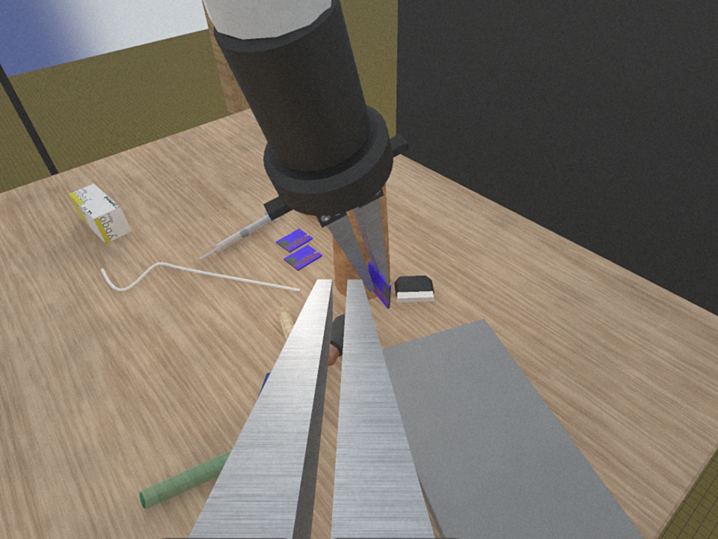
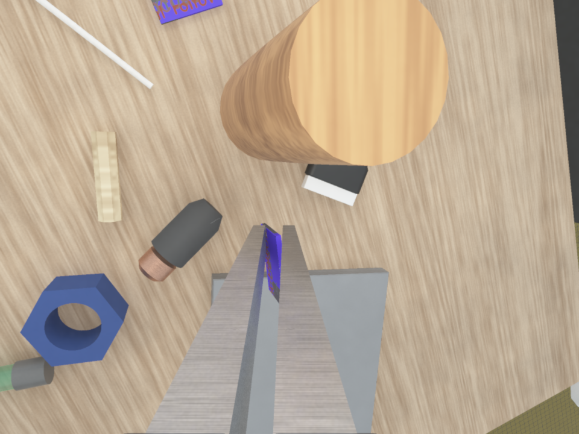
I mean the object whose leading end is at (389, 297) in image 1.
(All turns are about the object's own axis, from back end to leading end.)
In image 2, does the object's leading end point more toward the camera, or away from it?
away
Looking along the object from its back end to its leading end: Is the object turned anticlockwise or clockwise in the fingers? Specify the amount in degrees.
18° anticlockwise
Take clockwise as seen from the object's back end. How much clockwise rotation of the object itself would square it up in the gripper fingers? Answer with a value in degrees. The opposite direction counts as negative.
+18
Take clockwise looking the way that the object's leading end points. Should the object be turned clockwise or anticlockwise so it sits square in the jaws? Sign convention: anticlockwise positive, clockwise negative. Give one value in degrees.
-18
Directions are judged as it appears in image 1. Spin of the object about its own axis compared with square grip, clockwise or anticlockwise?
clockwise
